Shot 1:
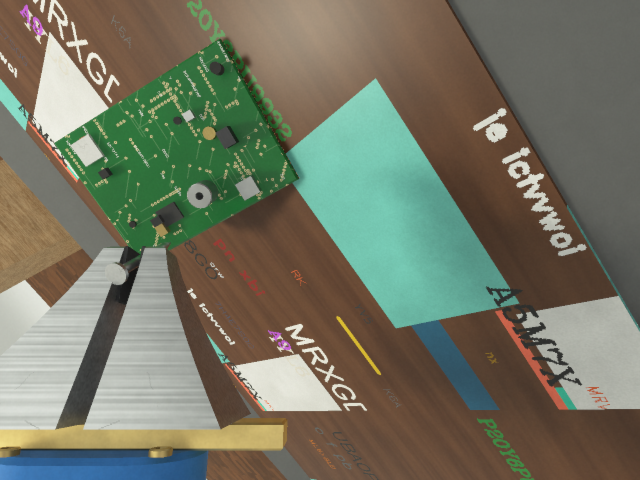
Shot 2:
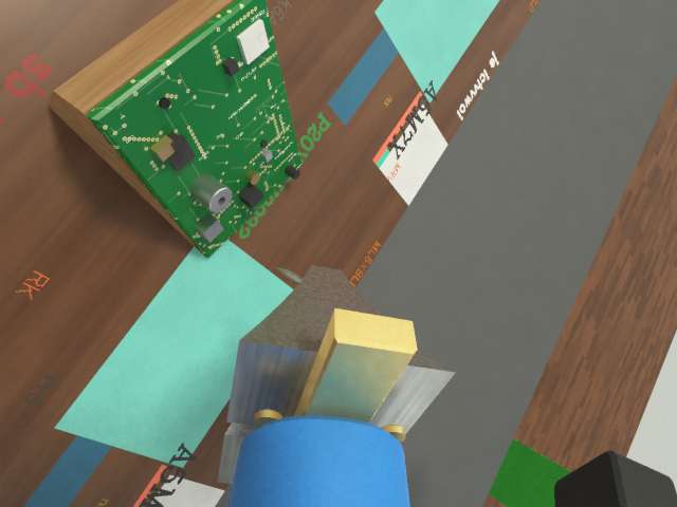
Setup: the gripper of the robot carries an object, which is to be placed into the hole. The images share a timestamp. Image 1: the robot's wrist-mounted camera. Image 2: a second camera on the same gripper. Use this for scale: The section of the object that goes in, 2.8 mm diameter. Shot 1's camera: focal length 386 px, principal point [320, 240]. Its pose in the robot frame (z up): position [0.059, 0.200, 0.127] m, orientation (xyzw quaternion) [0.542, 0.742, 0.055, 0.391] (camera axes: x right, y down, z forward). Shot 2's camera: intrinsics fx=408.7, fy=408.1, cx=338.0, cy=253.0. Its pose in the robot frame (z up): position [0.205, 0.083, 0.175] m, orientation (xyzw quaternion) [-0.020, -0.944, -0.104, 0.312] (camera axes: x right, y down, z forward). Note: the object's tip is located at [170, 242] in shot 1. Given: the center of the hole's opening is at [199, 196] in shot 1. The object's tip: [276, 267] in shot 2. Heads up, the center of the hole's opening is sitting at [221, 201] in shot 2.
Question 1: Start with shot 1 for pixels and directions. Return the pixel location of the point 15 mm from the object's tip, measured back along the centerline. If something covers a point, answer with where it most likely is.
[144, 257]
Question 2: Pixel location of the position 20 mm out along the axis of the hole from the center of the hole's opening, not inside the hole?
[182, 206]
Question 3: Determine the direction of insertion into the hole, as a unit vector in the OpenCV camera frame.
[0.00, -0.29, 0.96]
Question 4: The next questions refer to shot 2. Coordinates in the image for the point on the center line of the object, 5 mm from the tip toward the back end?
[288, 275]
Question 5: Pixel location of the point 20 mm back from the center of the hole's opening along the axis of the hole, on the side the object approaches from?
[262, 230]
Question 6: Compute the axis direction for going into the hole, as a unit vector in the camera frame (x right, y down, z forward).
[-0.78, -0.54, 0.31]
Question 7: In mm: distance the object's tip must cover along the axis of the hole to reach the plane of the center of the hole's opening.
34.9 mm
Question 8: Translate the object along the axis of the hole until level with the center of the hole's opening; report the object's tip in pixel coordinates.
[200, 210]
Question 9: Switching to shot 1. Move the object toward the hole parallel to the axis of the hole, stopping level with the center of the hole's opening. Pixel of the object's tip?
[201, 218]
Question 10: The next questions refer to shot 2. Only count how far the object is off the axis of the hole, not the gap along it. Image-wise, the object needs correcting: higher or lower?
Higher
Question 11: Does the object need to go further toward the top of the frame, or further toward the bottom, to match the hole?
Further toward the top
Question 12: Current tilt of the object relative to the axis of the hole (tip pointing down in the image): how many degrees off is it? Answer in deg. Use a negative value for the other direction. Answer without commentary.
6
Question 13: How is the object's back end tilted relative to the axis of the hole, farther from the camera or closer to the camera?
Closer
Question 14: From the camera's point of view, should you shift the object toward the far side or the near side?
The far side
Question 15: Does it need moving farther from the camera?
Yes.
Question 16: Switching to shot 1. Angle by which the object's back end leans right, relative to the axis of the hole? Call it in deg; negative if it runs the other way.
-8
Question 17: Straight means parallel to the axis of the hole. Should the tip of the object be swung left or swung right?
It should be swung left.
